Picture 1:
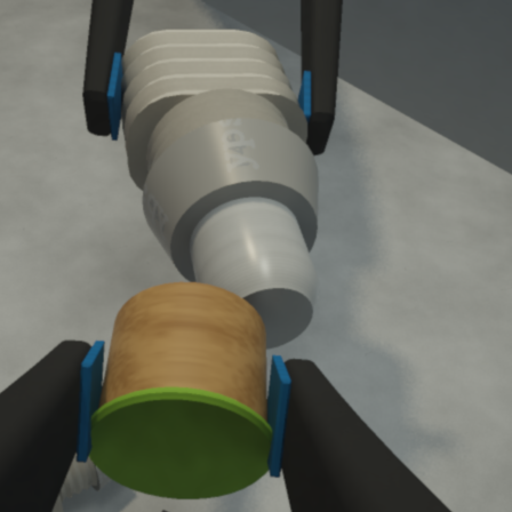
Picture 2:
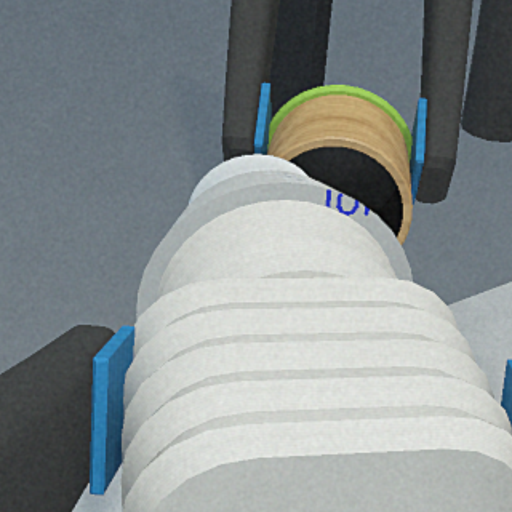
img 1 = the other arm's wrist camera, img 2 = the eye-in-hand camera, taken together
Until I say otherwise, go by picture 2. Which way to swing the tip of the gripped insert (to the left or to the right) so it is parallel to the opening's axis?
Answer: Right
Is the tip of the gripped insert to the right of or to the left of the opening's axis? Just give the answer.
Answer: Left
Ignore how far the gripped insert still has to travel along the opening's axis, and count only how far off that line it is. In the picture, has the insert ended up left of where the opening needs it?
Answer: Yes
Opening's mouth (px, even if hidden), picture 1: [190, 334]
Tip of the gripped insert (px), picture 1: [267, 320]
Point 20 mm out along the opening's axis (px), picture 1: [196, 263]
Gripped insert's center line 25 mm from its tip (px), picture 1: [242, 235]
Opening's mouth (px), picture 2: [334, 212]
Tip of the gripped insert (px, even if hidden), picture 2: [252, 205]
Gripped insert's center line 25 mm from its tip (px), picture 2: [268, 269]
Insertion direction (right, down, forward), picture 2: [0.01, -0.52, 0.85]
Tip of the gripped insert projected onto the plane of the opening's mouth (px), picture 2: [254, 196]
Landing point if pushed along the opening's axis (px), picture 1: [267, 335]
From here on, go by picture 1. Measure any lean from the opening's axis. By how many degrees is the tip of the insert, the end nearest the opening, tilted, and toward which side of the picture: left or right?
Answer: 12° to the right
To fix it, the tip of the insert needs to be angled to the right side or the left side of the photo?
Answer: It needs to be angled to the left side.
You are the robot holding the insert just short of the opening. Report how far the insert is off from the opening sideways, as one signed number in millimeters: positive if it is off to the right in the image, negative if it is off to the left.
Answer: +15 mm
